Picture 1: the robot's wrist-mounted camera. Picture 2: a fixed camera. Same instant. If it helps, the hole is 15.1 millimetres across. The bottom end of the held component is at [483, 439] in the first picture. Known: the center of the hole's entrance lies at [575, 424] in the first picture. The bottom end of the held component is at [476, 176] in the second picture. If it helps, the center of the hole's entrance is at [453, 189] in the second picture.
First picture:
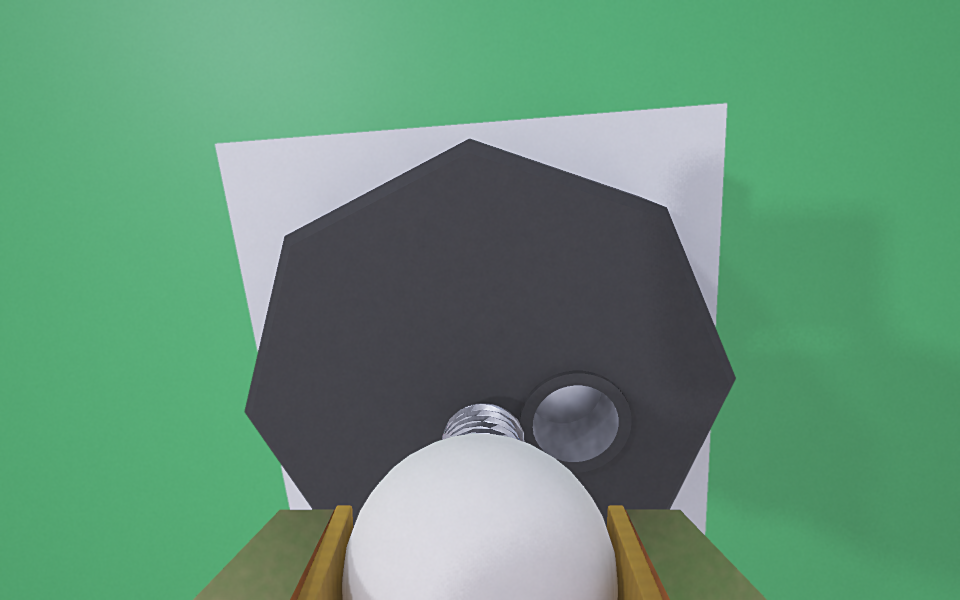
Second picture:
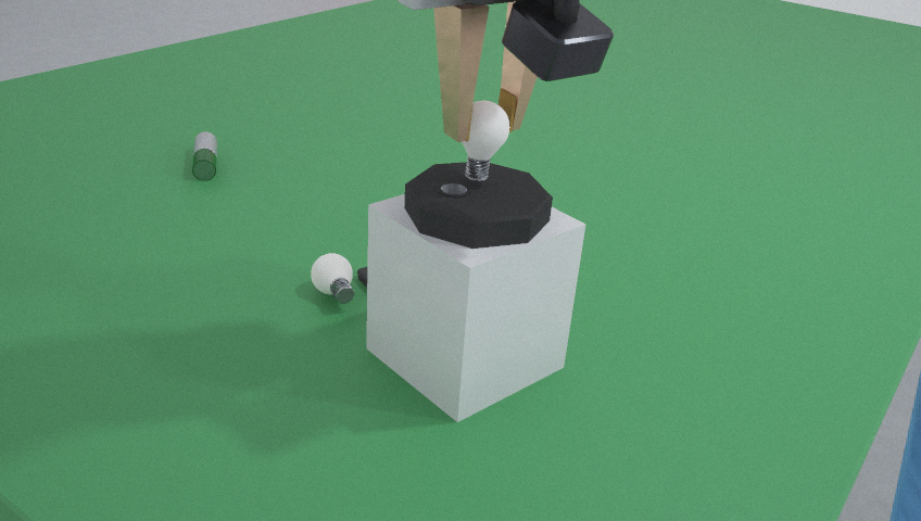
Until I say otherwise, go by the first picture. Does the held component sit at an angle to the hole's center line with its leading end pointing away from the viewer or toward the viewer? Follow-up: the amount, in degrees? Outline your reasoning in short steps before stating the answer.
If it were straight, the held component would be seen about 31° from end-on
It's seen about 27° from end-on
Its tail end leans 31 - 27 = 4° toward the viewer, so its leading end points away from the viewer
Answer: 4° away
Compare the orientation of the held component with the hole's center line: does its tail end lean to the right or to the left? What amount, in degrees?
0°
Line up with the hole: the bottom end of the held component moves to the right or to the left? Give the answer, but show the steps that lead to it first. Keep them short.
Leading end at [483, 439], hole at [575, 424]
Gap along the axis ≈ 4.6 mm
Pushed straight in, it lands at [482, 425]
Its miss has a component of 91.5 px to the left
Scale that way ≈ 5.68 px/mm
Offset = 91.5 / 5.68 = 16.1 mm
Answer: right
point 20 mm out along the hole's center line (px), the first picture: [599, 496]
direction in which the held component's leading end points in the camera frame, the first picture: [0.02, -0.22, 0.97]
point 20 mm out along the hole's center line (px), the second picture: [456, 157]
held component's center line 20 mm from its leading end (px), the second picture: [480, 145]
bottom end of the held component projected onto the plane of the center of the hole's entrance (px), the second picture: [475, 183]
